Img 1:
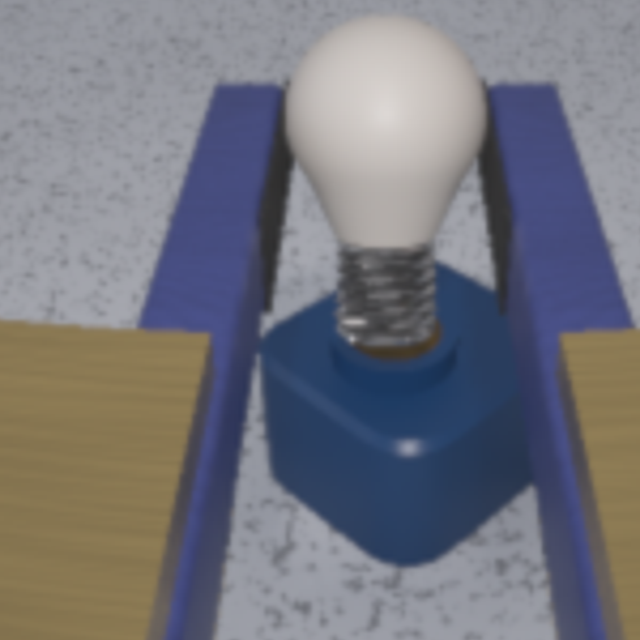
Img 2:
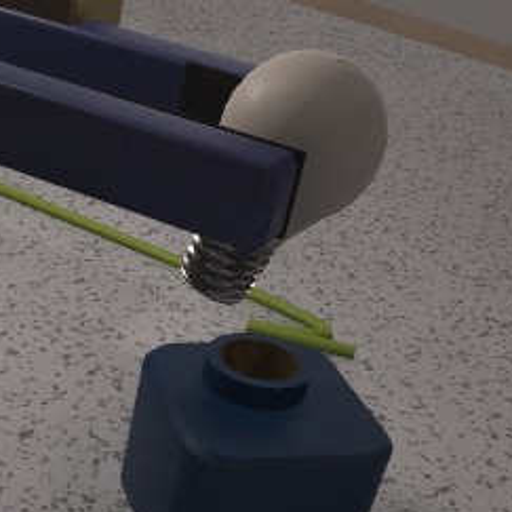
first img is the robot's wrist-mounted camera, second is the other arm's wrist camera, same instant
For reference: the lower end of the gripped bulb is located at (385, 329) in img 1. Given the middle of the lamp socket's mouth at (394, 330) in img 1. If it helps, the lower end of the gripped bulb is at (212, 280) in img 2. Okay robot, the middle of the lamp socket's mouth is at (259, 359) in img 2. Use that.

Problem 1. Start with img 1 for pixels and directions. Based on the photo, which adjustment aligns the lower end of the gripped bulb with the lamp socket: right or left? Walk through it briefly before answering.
Bottom at (385, 329), lamp socket at (394, 330)
Gap along the axis ≈ 10.8 mm
Pushed straight in, it lands at (385, 386)
Its miss has a component of 8.4 px left
Scale that way ≈ 6.77 px/mm
Offset = 8.4 / 6.77 = 1.2 mm
Answer: Right
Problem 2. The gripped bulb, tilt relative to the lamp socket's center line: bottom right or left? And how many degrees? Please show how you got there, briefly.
Bottom at (385, 329)
30 mm back along its center line: (385, 117)
If it were straight, that would be at (385, 142)
The difference has a component of 0.7 px left
At about 7.83 px/mm, that's 0.7 / 7.83 = 0.1 mm
Its top leans asin(0.1 / 30) = 0° that way
Answer: 0 degrees
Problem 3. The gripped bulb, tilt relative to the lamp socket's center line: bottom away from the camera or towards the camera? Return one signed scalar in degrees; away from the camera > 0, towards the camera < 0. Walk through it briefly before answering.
If it were straight, the gripped bulb would be seen about 50° from end-on
It's seen about 69° from end-on
Its top leans 69 - 50 = 19° away from the camera, so its bottom points towards the camera
Answer: -19
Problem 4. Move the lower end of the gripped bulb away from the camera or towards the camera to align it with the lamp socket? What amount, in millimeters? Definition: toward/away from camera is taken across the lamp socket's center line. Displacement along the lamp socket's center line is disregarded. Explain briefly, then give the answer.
Img 1: bottom at (385, 329), lamp socket at (394, 330)
Img 2: bottom at (212, 280), lamp socket at (259, 359)
Let g be the gap along the axis, d the offset away from img 1's camera, and s the offset to the right in img 1
s ≈ -1.2 mm
In img 1 it looks 0.2 mm out along the axis: 0.77 g + 0.64 d = 0.2
In img 2 it looks -11.8 mm across the axis (right is positive): 0.96 d - 0.29 s = -11.8
Solving: g = 10.8 mm, d = -12.7 mm
Answer: Away, 12.7 mm
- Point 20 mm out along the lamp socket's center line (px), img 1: (395, 224)
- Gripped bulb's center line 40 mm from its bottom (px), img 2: (334, 86)
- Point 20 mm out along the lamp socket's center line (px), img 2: (286, 258)
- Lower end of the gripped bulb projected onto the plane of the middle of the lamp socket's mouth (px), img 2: (200, 332)
